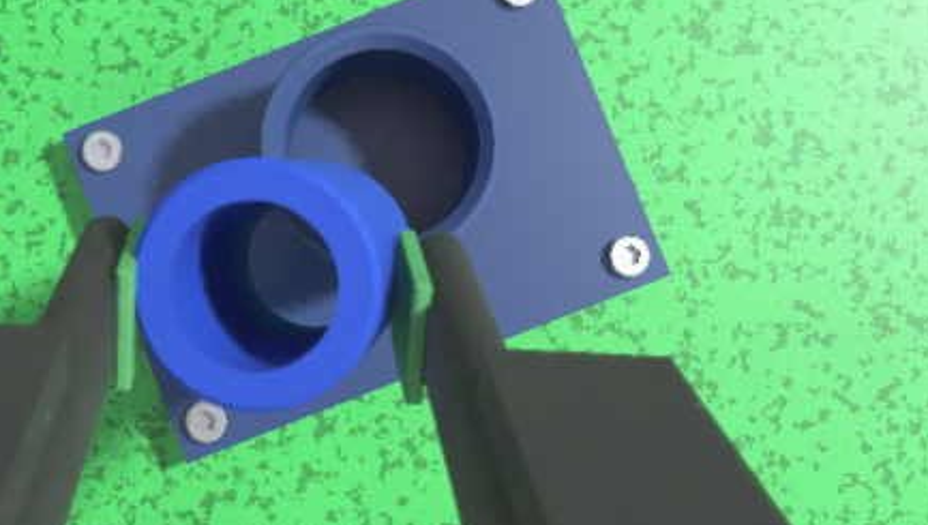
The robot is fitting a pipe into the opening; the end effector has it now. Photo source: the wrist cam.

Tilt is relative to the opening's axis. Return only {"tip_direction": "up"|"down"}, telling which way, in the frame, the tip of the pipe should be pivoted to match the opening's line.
{"tip_direction": "down"}
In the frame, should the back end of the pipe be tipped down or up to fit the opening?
up
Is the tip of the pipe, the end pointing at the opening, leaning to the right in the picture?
Yes
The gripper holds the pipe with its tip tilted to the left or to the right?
The tip is tilted to the right.
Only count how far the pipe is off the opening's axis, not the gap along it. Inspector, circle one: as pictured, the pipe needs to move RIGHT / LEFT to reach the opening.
Right
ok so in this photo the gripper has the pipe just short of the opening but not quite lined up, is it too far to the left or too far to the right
too far to the left
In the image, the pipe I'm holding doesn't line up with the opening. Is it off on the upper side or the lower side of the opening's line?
lower
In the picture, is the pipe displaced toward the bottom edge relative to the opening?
Yes
